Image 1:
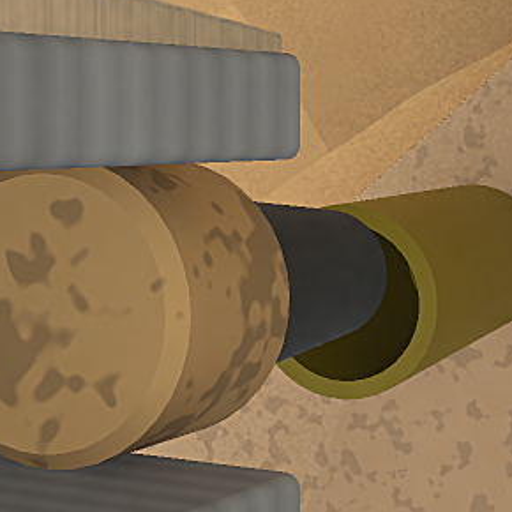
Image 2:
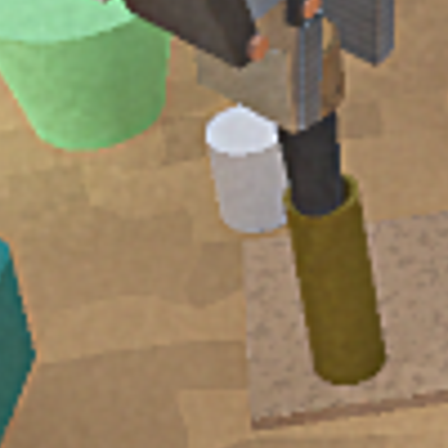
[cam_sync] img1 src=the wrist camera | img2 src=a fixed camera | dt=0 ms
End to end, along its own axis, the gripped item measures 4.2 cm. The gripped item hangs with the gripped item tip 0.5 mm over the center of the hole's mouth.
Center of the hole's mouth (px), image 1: (343,302)
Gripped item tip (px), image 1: (327,273)
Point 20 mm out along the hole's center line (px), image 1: (250,333)
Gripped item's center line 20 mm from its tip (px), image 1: (216,288)
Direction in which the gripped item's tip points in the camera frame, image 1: [0.36, 0.04, 0.93]
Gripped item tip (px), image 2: (318,199)
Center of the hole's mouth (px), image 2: (320,193)
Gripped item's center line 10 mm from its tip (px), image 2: (312,161)
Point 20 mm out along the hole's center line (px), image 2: (307,113)
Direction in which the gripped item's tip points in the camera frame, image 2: [0.11, 0.85, 0.52]
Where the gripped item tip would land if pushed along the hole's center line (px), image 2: (318,201)
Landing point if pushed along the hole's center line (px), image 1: (329,272)

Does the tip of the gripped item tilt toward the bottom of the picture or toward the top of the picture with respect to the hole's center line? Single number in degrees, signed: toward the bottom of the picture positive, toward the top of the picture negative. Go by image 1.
3

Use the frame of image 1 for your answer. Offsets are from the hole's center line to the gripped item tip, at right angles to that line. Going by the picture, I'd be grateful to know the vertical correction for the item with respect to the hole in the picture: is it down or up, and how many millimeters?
Down, 3 mm

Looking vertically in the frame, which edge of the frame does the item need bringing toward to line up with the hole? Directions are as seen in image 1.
The bottom edge

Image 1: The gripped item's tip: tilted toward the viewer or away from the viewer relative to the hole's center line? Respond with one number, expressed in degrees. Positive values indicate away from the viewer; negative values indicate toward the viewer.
-2
